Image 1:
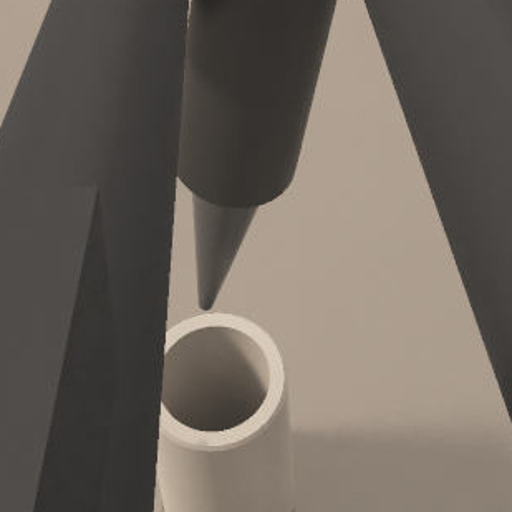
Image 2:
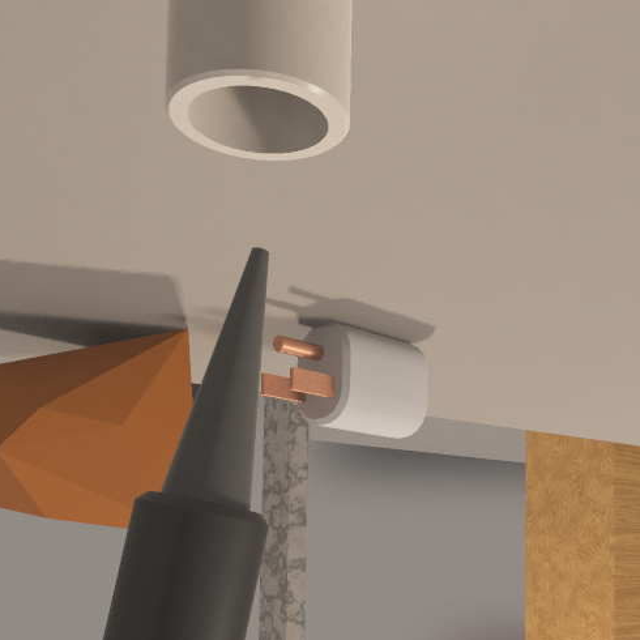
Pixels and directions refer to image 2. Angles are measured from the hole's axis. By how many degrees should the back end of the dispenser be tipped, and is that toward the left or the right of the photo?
10°, toward the right.
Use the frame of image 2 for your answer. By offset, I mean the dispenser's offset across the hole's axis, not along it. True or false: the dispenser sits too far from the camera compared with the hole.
True
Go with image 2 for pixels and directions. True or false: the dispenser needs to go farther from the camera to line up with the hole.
False
